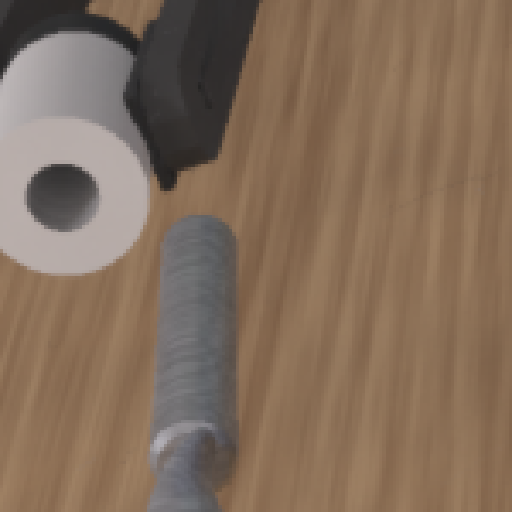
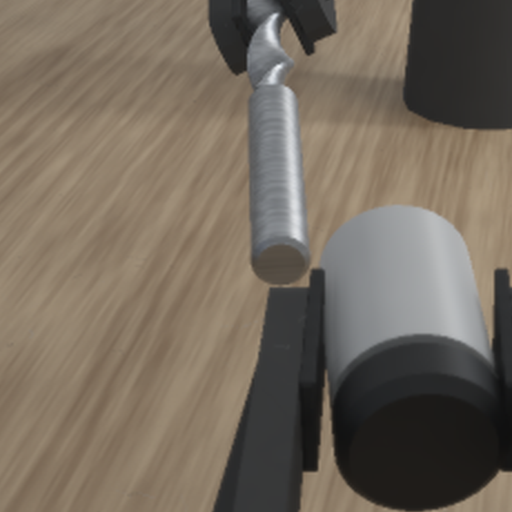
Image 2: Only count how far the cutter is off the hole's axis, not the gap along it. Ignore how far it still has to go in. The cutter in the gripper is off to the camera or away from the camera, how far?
Away from the camera, 4.3 mm.
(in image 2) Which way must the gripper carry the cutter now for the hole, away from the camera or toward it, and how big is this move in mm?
Toward the camera, 4.3 mm.
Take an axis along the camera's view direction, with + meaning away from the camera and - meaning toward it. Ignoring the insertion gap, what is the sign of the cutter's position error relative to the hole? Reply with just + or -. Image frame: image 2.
+
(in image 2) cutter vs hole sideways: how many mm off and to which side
12.7 mm, left
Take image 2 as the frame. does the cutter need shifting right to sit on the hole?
yes
